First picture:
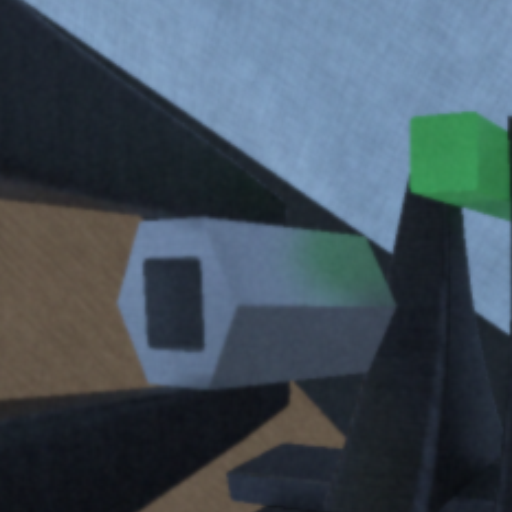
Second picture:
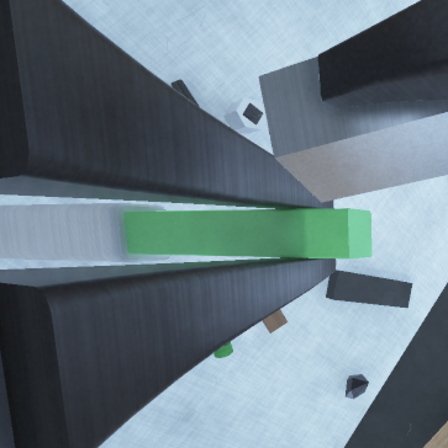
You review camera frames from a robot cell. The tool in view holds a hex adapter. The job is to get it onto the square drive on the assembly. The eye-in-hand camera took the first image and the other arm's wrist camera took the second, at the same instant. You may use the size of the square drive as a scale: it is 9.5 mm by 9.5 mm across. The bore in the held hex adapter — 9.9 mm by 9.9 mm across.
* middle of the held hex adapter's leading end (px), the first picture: (339,304)
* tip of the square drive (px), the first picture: (443,153)
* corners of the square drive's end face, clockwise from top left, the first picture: (410,116), (478,110), (477,190), (410,193)
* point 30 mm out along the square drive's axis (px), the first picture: (290,86)
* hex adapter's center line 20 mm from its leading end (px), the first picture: (210,304)
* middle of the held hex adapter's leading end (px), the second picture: (306,134)
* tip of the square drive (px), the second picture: (360,233)
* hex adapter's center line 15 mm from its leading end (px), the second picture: (399,108)
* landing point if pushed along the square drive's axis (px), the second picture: (296,134)
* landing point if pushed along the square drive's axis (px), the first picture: (347,304)
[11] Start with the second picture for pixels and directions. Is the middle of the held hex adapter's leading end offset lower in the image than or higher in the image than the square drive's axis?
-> higher
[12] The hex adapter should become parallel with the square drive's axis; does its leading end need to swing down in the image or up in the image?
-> up
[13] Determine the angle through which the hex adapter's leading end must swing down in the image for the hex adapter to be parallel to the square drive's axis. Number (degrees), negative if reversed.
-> -9.8
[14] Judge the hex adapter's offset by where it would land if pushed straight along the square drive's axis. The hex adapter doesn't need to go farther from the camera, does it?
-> Yes, it does.
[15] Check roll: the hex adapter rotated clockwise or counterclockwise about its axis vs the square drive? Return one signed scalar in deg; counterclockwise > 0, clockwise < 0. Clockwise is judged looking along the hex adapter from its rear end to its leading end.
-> 0.0
